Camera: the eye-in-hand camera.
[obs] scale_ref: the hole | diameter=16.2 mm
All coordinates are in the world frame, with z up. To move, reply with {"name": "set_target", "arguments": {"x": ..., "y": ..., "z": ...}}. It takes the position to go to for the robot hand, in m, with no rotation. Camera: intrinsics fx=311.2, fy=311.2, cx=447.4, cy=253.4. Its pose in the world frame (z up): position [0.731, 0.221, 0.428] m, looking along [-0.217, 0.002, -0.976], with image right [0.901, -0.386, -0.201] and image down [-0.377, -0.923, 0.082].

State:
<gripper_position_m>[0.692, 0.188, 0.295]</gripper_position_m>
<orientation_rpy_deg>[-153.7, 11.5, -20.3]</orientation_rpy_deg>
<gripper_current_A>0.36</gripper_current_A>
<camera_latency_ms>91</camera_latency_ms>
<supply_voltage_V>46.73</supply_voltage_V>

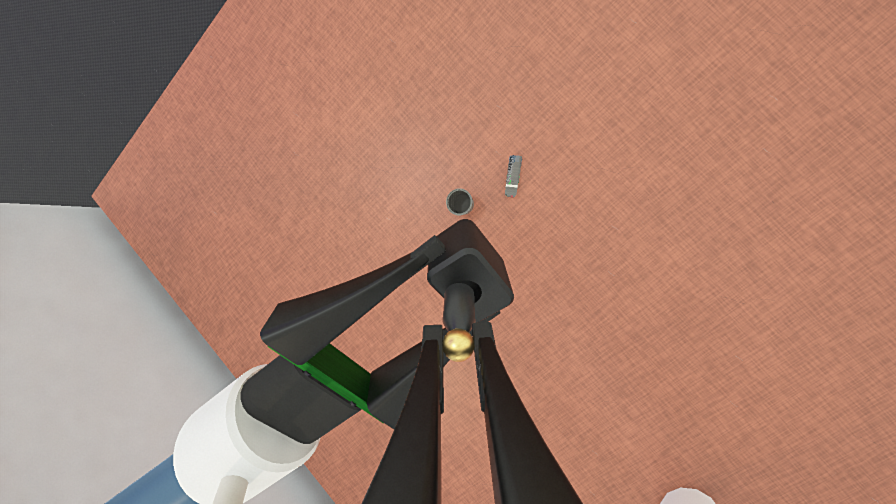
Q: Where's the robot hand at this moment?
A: [0.692, 0.188, 0.295]
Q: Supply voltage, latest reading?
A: 46.73 V
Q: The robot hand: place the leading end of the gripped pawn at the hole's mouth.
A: {"name": "set_target", "arguments": {"x": 0.695, "y": 0.187, "z": 0.292}}
